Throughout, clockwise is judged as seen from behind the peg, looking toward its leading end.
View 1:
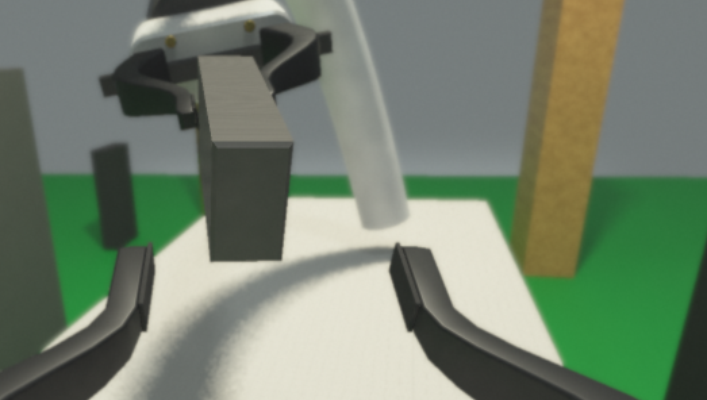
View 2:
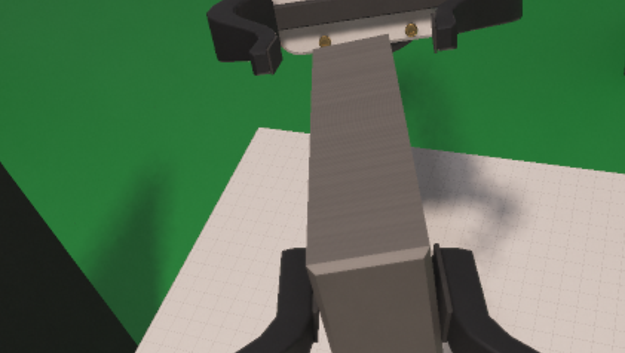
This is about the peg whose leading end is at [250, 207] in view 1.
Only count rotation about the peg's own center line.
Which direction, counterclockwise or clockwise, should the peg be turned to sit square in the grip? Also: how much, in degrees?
clockwise, 12 degrees
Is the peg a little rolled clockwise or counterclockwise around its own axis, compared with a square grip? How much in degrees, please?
counterclockwise, 12 degrees
